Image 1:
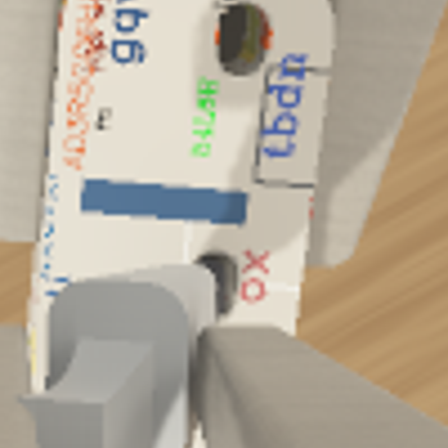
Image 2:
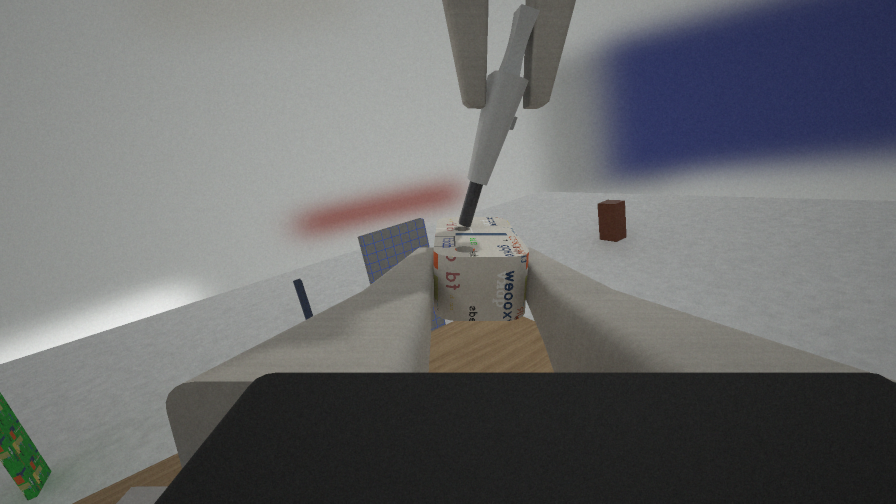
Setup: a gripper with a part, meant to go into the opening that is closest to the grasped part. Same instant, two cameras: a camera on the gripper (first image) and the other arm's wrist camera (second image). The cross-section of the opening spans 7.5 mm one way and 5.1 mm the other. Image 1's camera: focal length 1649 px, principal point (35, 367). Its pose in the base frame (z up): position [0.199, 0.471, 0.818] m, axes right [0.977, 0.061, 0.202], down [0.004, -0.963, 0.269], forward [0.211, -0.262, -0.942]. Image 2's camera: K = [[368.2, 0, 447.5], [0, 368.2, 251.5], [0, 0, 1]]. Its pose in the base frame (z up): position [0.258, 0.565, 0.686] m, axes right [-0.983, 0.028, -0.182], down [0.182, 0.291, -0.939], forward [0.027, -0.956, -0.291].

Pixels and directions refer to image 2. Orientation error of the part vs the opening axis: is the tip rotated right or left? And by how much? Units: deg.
Left, 15°
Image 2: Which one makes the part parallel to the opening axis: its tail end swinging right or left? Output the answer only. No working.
Left
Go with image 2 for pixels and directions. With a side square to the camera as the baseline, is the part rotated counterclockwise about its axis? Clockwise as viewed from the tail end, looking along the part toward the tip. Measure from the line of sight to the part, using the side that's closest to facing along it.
Yes
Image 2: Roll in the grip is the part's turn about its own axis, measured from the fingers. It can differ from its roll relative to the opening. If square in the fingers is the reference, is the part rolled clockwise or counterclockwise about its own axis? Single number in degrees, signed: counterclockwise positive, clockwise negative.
0
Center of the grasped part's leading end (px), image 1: (206, 289)
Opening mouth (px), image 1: (213, 287)
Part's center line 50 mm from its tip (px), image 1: (115, 400)
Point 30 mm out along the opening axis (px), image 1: (255, 360)
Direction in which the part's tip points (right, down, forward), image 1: [0.24, -0.22, 0.95]
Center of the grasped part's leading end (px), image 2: (464, 224)
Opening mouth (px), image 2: (461, 228)
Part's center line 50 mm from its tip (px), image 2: (506, 78)
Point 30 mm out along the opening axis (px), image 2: (462, 142)
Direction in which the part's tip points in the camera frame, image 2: [-0.26, 0.92, 0.30]
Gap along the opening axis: 1 mm
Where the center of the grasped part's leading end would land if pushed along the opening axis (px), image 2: (464, 228)
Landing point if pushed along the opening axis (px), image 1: (204, 286)
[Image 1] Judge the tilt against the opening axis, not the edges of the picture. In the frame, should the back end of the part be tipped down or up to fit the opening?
down
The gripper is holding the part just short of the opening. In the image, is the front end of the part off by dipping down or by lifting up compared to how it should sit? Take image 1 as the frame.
down
